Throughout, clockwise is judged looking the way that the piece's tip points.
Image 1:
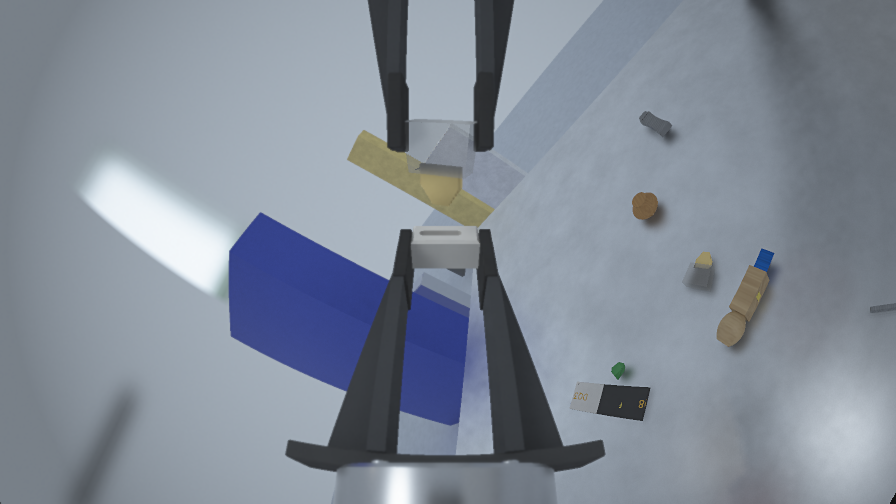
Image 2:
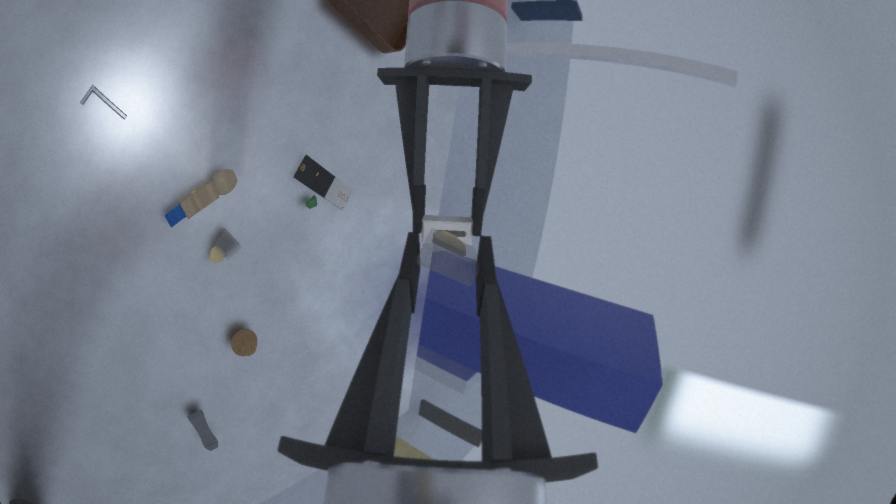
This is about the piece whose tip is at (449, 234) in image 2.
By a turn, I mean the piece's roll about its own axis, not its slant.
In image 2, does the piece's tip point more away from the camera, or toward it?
away
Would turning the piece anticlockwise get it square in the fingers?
yes
